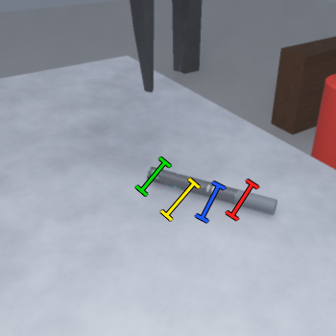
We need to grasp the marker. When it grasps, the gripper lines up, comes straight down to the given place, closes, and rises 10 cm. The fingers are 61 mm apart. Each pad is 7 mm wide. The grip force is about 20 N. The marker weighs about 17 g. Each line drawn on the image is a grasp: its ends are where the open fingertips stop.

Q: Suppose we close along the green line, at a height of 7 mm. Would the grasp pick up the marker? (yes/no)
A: yes
